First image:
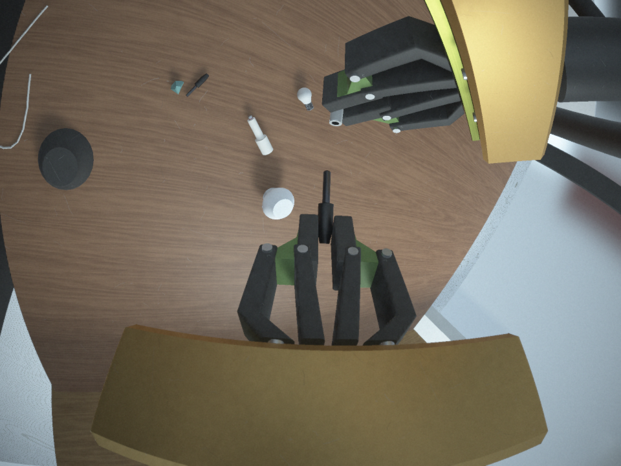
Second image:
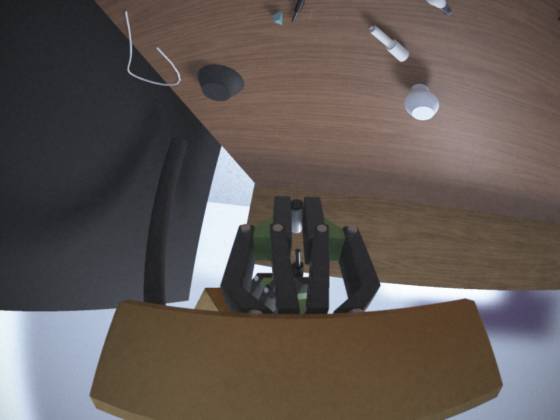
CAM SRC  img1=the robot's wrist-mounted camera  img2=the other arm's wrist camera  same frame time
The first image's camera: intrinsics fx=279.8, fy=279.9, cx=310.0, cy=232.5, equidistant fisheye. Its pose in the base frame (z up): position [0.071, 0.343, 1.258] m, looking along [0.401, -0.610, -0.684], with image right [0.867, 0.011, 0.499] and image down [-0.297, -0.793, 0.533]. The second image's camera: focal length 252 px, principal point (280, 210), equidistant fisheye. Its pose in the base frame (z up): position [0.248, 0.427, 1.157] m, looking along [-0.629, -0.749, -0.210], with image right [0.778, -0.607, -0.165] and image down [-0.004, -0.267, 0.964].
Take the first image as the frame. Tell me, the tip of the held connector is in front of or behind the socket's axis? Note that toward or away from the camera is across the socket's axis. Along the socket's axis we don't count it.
behind
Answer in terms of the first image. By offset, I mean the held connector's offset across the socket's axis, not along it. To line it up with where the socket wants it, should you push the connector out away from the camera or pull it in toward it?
Pull in
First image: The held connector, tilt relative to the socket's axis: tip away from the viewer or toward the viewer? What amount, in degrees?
away, 0.8 deg
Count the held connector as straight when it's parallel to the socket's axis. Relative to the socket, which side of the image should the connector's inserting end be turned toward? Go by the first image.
Right
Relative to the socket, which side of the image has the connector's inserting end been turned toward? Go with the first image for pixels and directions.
Left
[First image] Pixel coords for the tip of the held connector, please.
(327, 171)
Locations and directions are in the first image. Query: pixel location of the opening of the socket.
(335, 123)
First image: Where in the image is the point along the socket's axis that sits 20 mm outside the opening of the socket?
(331, 156)
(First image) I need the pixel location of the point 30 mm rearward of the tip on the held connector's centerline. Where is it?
(325, 227)
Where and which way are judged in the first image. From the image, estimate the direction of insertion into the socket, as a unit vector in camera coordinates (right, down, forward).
[0.14, -0.99, 0.06]
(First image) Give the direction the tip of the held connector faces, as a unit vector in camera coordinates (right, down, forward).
[0.04, -1.00, 0.08]
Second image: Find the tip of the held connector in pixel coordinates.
(297, 250)
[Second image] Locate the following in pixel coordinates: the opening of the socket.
(296, 229)
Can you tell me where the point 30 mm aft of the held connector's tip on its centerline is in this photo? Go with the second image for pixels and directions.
(298, 273)
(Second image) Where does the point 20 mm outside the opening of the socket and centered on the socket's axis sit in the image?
(295, 247)
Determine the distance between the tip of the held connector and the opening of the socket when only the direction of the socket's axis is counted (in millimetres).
27.4 mm
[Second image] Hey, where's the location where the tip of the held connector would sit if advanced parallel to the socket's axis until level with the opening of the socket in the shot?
(298, 225)
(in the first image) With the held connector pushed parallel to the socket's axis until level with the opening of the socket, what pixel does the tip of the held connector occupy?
(333, 125)
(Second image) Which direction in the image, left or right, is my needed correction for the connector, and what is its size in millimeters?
Left, 1.5 mm
